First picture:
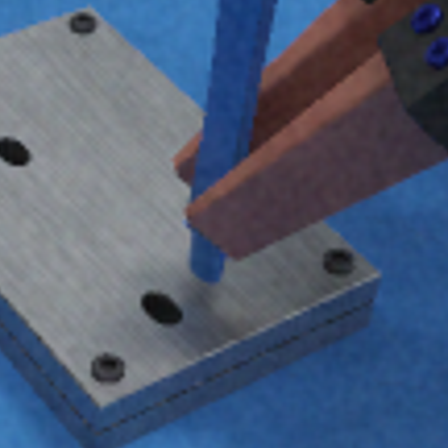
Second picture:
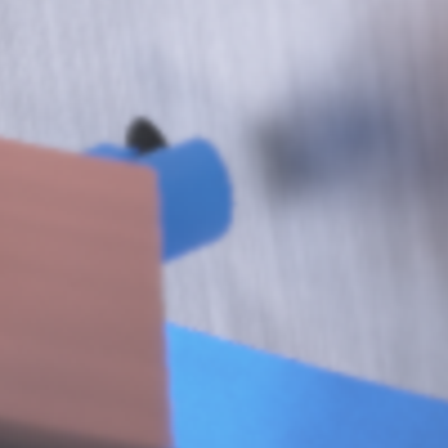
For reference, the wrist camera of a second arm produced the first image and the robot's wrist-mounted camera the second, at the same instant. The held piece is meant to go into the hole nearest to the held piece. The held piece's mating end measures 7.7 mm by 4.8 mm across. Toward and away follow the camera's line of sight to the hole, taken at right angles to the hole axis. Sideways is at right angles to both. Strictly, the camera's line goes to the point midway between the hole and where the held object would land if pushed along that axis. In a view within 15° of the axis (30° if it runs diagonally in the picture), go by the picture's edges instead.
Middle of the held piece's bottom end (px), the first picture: [204, 269]
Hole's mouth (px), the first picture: [161, 308]
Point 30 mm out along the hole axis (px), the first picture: [179, 173]
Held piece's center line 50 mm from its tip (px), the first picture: [242, 31]
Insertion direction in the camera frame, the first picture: [-0.07, 0.73, 0.68]
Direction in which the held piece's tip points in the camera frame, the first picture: [-0.07, 0.73, 0.68]
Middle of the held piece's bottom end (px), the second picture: [209, 188]
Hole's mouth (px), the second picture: [152, 173]
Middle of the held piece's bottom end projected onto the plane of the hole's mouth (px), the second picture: [242, 174]
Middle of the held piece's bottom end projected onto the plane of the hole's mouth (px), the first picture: [202, 282]

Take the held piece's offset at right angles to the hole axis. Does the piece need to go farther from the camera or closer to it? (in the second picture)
Farther from the camera, by 9.6 mm.

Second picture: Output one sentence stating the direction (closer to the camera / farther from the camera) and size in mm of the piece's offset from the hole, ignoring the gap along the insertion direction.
The piece is 9.6 mm closer to the camera.

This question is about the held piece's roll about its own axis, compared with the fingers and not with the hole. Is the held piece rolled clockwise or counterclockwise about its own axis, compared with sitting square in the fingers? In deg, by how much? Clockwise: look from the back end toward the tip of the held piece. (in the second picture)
Counterclockwise, 25 deg

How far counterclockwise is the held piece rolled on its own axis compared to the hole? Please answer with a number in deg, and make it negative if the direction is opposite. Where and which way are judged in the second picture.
-3

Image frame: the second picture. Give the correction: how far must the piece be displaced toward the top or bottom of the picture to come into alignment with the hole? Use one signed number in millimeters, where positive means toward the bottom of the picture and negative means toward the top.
-2.5 mm

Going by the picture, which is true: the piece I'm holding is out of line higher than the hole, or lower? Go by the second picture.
lower
